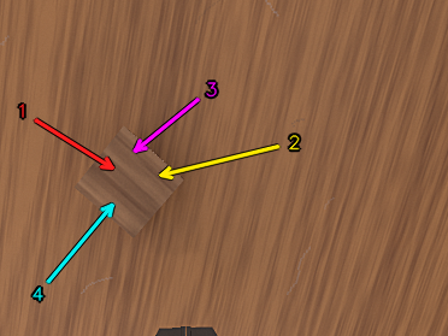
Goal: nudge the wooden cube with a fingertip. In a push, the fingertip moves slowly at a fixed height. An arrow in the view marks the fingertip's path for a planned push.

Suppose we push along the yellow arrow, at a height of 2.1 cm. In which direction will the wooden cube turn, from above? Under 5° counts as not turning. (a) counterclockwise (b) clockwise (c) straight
b
